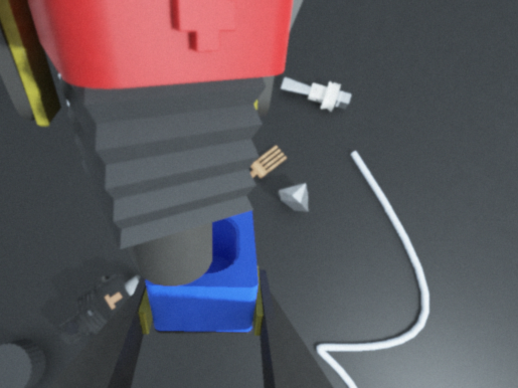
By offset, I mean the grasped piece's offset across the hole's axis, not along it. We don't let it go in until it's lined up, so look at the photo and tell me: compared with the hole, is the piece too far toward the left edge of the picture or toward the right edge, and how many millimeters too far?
Toward the left edge, 11.7 mm
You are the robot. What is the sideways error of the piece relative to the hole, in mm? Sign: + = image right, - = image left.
-11.7 mm
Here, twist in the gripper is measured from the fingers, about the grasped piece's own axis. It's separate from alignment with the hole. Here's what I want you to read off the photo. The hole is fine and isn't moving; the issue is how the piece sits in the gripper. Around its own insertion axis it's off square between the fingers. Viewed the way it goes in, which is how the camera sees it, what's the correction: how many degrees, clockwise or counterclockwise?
19.5 degrees clockwise
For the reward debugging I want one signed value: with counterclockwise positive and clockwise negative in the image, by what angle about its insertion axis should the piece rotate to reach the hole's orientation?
-29.5°
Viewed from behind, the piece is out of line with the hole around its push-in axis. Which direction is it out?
Counterclockwise
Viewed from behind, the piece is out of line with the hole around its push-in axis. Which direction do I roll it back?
Clockwise
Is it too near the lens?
Yes
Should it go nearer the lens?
No
